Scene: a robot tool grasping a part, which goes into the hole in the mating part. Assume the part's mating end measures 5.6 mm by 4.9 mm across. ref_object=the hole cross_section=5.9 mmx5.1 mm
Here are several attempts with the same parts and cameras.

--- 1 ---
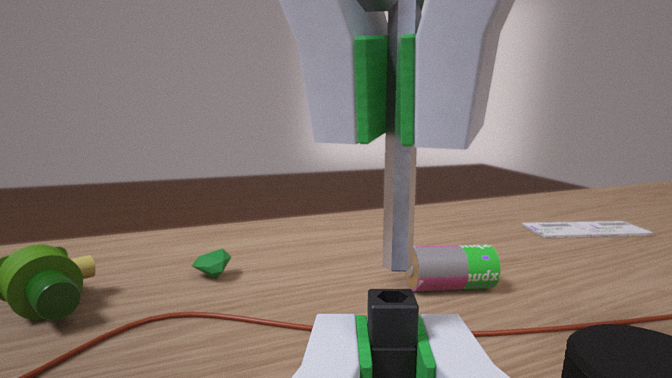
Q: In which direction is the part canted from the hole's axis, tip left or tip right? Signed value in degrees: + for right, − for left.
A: 0

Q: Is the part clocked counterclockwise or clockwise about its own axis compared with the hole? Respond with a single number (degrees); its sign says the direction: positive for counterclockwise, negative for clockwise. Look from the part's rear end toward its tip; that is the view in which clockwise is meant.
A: -1

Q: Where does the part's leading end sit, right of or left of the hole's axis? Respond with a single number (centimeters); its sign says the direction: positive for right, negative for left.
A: 0.08

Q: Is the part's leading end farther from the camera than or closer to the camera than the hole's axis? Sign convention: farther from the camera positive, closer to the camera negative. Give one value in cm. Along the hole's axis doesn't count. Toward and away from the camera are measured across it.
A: 0.13

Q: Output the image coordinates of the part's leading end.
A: [397, 267]

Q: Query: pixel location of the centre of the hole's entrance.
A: [392, 296]

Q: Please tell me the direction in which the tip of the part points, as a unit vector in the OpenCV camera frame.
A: [0.00, 0.98, 0.21]

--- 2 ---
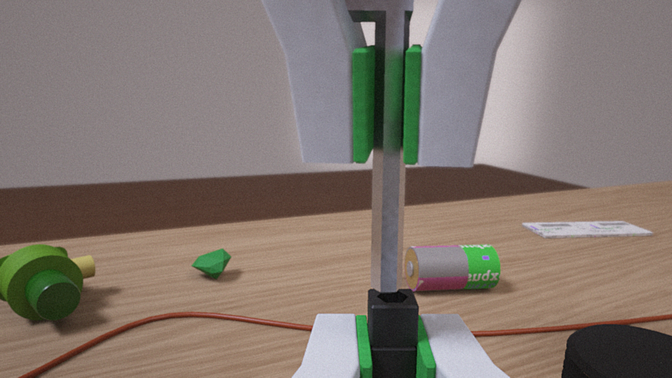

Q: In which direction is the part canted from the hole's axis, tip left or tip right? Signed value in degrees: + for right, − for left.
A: 0

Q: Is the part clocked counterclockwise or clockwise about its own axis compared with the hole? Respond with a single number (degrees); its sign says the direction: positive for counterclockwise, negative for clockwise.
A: 3

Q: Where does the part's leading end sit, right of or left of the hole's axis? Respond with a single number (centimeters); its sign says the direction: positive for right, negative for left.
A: -0.12

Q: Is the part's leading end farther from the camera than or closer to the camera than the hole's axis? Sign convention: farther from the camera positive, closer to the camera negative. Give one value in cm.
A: -0.32

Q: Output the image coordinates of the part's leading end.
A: [386, 287]

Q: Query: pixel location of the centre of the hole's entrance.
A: [392, 296]

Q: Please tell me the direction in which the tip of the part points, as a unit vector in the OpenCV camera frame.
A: [0.00, 0.98, 0.21]

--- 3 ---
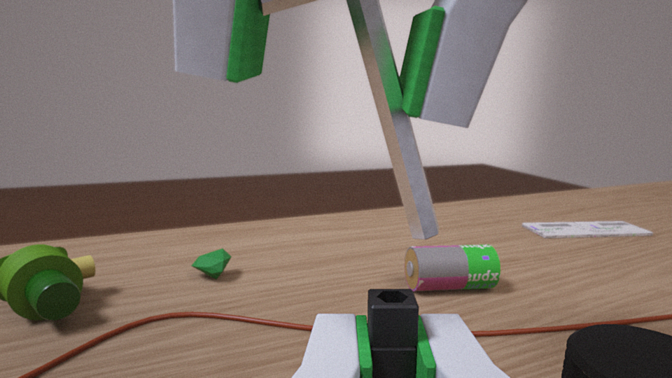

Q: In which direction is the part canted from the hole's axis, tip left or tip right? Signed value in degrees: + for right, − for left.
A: 16

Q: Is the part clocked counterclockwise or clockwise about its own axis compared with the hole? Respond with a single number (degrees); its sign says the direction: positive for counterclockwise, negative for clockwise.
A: 15

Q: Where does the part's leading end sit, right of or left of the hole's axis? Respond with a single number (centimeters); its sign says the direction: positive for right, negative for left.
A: 0.59

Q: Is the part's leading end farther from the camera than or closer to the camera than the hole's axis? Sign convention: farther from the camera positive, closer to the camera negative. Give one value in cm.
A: 0.44

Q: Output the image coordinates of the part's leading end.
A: [426, 234]

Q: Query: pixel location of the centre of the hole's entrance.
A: [392, 296]

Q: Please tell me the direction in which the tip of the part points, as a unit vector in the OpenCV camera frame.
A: [0.29, 0.93, 0.23]

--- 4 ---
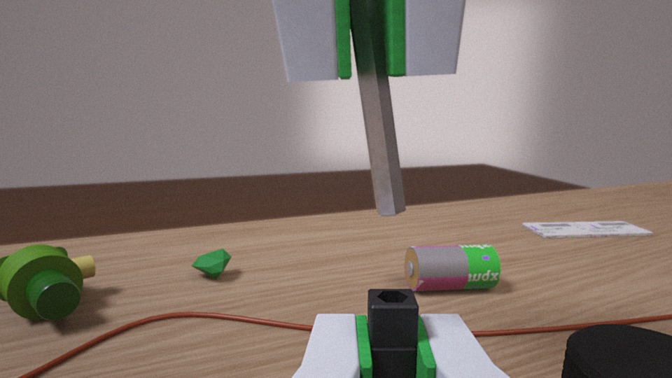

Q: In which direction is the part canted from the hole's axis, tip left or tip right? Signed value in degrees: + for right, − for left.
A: 9

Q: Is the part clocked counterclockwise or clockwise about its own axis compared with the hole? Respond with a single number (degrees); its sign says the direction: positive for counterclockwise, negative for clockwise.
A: -22

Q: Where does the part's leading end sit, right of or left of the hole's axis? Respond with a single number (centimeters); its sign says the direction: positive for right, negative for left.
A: -0.06

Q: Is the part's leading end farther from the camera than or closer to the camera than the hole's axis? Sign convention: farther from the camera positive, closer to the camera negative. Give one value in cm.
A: 0.30

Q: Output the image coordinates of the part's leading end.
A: [391, 212]

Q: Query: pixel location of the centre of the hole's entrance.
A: [392, 296]

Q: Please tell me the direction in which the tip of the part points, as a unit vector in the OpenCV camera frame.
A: [0.16, 0.97, 0.20]

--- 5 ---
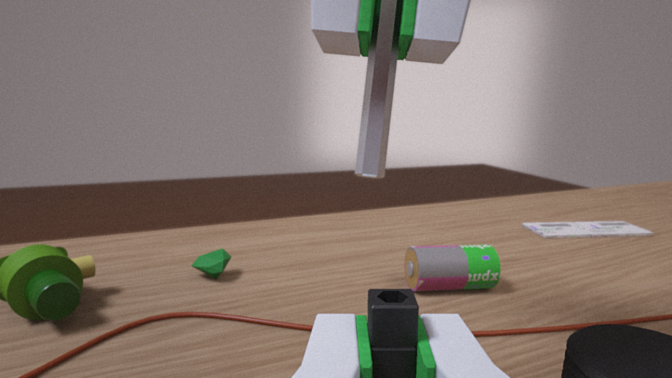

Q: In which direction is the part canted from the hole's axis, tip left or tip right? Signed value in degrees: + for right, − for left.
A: -5

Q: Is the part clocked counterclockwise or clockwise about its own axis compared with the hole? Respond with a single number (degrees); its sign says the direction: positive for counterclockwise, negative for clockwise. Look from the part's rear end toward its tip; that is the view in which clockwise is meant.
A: -5

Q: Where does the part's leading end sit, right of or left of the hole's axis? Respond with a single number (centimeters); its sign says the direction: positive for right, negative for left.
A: -0.48

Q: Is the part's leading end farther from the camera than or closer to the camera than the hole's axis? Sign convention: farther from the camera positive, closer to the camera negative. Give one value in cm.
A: 0.55

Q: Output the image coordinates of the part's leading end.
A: [369, 176]

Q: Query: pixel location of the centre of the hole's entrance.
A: [392, 296]

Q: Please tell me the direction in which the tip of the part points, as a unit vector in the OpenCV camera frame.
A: [-0.11, 0.99, -0.02]

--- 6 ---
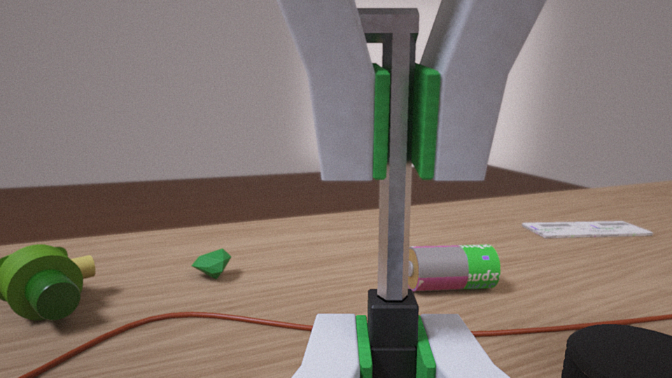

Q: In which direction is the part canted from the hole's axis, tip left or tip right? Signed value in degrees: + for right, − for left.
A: 0

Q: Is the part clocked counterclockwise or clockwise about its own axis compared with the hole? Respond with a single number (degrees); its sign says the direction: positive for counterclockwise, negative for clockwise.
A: 0

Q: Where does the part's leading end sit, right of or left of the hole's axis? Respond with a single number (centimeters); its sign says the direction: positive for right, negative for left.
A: 0.00

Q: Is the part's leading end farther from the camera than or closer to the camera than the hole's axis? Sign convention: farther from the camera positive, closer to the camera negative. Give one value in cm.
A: 0.00

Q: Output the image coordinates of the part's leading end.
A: [392, 295]

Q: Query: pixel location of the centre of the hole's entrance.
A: [392, 296]

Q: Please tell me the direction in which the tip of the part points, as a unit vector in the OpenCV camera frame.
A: [0.00, 0.98, 0.21]

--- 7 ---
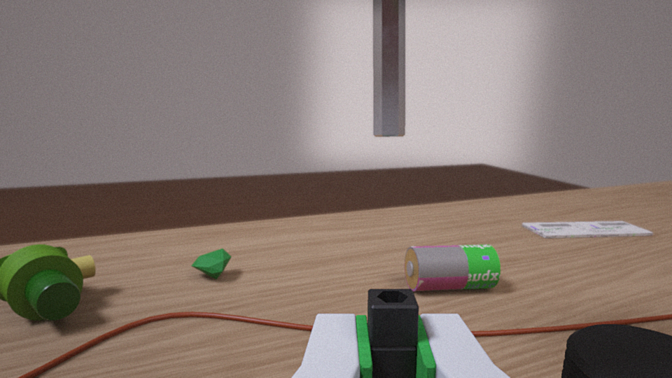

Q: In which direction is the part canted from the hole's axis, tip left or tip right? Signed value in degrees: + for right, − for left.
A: 1

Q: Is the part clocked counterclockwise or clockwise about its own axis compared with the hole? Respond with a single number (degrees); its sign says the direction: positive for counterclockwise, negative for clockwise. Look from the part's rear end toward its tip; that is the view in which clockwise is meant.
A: -2

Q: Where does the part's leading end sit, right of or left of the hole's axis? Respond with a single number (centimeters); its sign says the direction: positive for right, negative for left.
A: -0.13

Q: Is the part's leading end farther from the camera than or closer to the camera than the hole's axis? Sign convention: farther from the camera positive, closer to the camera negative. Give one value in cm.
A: 0.10

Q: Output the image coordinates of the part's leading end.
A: [389, 136]

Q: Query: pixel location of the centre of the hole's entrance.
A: [392, 296]

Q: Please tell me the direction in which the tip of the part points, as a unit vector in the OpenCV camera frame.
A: [0.01, 1.00, 0.09]
